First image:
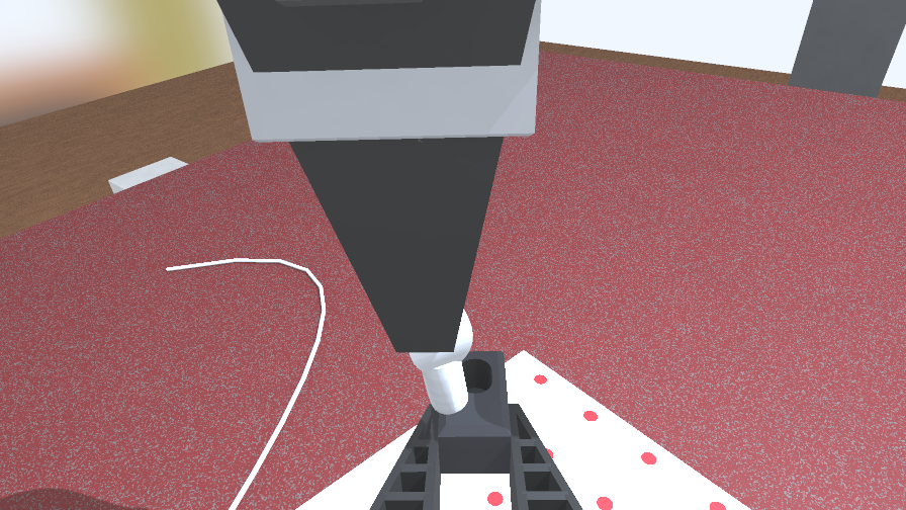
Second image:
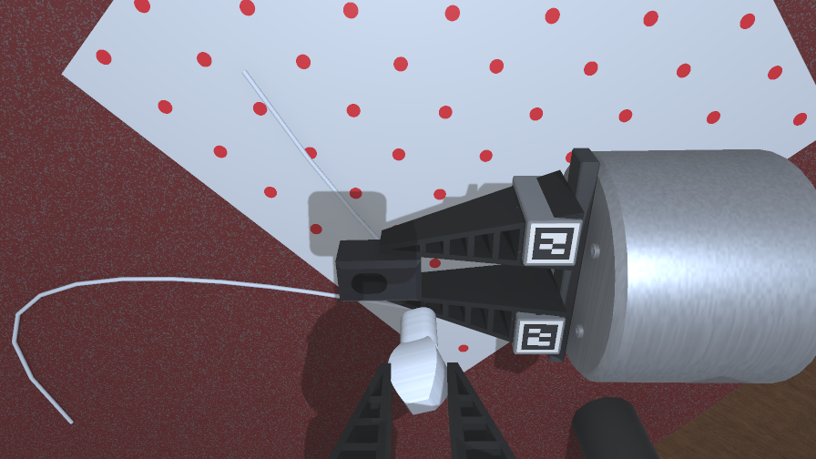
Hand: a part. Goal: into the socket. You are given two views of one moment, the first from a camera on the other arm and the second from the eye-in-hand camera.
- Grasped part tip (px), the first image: (447, 395)
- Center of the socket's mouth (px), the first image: (475, 375)
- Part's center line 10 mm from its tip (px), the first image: (440, 363)
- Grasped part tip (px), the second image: (418, 316)
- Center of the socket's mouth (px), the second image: (369, 283)
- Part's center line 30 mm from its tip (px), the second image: (420, 393)
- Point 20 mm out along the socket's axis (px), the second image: (364, 321)
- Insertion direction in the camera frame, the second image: [0.00, -0.51, 0.86]
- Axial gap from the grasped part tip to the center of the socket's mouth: 11 mm
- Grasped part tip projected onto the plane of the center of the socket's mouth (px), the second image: (417, 297)
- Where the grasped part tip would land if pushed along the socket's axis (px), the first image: (449, 426)
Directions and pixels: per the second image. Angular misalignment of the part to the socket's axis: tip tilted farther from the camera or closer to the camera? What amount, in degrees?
Closer, 7.1°
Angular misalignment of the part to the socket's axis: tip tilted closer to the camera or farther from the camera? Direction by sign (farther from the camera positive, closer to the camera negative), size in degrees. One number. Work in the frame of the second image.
-7.1
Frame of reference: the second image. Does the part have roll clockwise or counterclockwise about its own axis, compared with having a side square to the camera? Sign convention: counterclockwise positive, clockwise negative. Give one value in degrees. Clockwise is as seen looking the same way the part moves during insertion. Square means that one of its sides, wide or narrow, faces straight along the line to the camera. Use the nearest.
19.1
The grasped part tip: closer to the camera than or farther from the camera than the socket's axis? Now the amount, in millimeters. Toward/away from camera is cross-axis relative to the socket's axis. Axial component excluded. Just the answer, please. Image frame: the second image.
Farther, 5 mm
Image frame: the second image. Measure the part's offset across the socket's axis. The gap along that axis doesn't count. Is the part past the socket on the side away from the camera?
Yes
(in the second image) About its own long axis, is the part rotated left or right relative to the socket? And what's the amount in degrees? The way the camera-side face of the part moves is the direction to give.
Left, 19.4°
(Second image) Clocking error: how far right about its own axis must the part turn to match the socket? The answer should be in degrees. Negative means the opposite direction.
19.4
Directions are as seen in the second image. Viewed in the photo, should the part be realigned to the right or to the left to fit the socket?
Left
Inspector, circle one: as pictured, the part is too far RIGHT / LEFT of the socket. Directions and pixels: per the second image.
Right
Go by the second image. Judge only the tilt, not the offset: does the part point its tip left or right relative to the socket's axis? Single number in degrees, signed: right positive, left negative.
-0.8
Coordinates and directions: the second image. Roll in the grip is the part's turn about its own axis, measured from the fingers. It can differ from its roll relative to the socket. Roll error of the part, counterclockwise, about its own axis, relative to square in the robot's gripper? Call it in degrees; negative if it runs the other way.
19.3
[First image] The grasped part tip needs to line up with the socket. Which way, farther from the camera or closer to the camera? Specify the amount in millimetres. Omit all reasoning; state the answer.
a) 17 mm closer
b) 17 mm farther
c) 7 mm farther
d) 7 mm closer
b
